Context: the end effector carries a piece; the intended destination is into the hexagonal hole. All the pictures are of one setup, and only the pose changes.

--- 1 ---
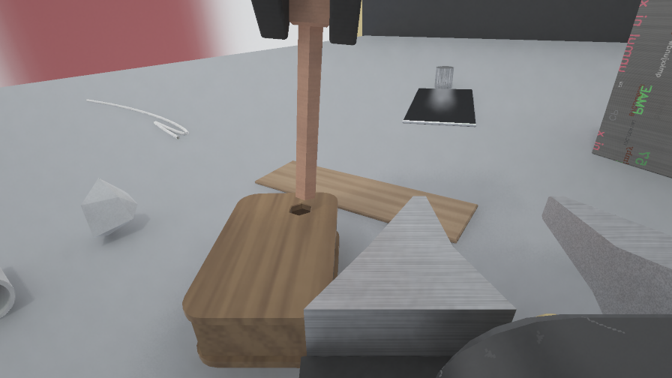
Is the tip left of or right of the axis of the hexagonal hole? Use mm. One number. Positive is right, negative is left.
2.6

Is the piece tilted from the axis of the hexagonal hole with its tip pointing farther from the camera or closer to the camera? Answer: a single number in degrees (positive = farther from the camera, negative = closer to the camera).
2

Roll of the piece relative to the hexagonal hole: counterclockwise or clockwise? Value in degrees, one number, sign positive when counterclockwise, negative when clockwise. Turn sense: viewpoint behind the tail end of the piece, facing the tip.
2

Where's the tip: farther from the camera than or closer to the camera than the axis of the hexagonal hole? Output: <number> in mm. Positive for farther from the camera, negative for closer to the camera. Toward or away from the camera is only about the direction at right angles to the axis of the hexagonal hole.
-0.5

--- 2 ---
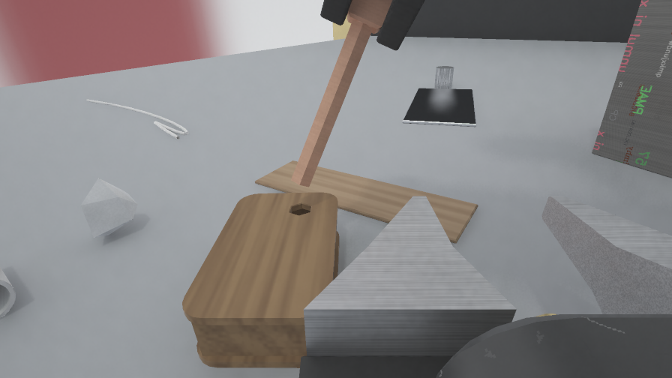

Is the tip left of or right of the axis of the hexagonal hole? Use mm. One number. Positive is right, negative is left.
1.0

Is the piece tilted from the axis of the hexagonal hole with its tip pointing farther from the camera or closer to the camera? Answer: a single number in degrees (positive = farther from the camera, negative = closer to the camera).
-9

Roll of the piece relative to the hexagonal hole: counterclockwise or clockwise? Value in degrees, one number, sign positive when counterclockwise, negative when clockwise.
0

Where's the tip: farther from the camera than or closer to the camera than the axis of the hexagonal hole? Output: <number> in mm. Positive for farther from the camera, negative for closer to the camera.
1.2

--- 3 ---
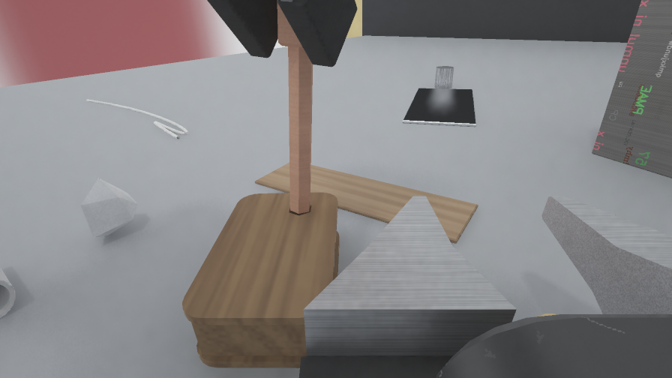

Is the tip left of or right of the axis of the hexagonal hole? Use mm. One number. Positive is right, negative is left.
-0.1

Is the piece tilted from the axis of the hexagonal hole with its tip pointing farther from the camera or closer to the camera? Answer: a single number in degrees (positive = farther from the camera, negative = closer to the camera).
1

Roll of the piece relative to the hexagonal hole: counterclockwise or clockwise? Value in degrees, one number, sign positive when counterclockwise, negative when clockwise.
-1

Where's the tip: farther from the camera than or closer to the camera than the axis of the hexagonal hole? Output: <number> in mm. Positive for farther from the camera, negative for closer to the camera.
-0.2

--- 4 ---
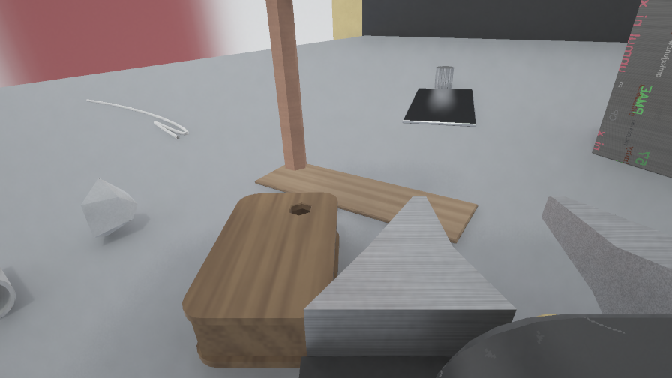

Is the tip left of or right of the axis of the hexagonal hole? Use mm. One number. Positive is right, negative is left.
0.0

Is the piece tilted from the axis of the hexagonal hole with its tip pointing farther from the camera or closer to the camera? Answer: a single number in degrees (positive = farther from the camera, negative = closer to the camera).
0

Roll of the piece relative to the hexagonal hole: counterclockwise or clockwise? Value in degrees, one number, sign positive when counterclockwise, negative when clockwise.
0

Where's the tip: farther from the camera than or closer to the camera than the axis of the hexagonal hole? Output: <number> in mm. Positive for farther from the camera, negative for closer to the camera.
0.0

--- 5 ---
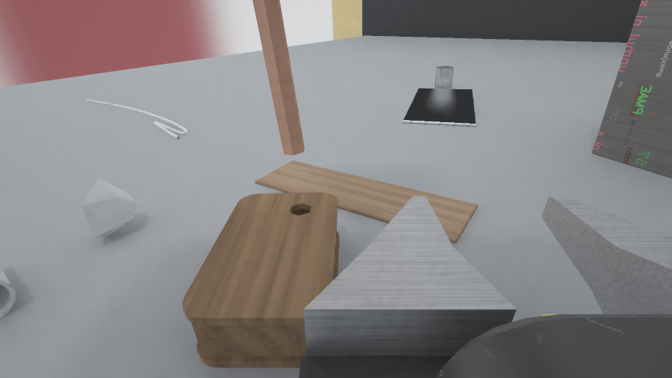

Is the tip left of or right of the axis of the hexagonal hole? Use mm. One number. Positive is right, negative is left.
-0.1

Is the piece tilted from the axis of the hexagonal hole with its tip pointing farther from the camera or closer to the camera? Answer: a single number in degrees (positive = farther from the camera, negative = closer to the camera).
2

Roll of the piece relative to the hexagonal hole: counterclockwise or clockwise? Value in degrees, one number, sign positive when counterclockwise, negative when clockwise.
3

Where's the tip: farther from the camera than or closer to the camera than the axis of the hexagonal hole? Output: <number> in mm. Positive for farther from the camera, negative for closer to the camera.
1.8

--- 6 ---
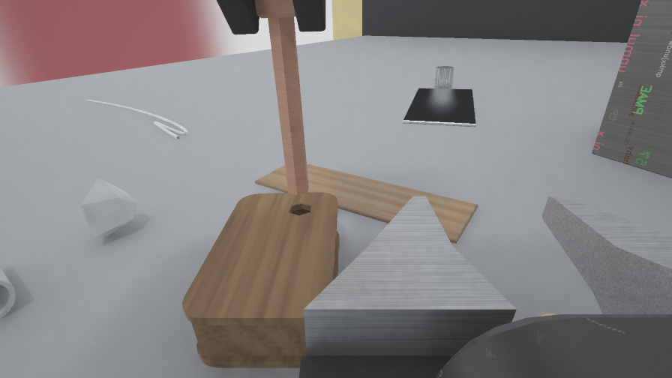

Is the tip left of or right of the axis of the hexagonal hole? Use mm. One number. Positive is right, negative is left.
0.0

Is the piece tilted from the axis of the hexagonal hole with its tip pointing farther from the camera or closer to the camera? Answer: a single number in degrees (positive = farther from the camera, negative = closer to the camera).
0

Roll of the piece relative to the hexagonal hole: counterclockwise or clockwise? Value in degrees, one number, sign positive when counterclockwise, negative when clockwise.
0

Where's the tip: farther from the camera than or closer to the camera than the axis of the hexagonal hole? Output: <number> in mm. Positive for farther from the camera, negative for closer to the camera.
0.0

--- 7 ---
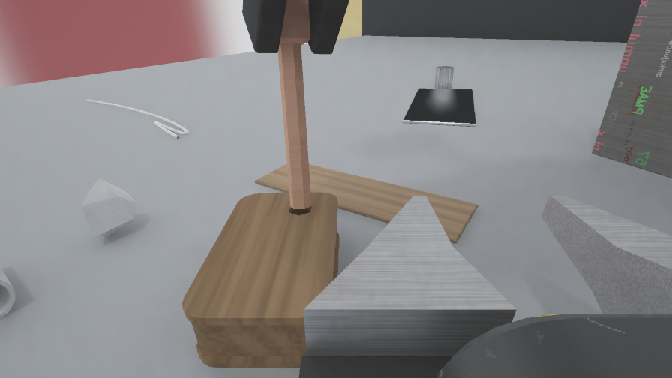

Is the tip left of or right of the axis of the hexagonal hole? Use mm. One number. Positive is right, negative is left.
0.3

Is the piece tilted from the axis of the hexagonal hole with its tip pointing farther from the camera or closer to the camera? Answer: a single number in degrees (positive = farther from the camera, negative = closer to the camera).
-14

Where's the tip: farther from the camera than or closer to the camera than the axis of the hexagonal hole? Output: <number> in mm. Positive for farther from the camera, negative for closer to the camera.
0.0

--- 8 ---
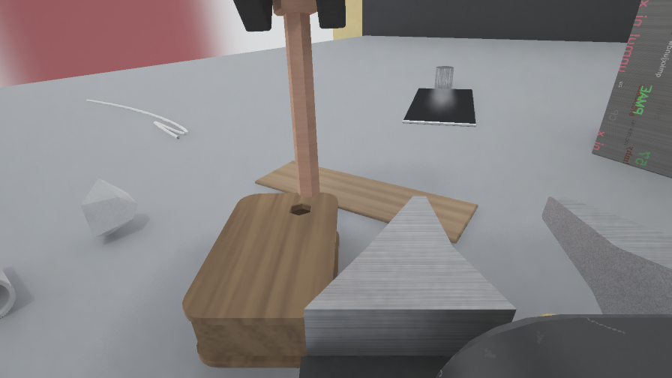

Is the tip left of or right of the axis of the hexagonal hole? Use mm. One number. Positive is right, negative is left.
3.7

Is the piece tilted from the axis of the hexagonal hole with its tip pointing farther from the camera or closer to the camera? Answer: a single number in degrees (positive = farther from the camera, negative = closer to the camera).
-8

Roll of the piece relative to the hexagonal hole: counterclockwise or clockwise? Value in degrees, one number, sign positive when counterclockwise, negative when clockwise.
23

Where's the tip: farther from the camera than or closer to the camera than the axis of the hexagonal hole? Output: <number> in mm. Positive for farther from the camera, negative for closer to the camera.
-5.2
